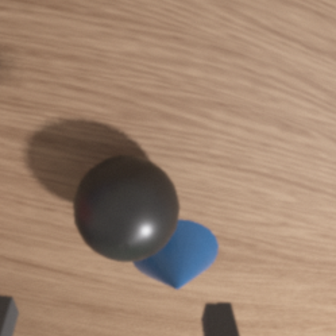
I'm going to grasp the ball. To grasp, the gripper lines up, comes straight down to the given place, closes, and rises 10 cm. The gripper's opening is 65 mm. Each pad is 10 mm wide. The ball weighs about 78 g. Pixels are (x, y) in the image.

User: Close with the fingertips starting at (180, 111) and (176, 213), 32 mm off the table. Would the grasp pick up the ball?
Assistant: No
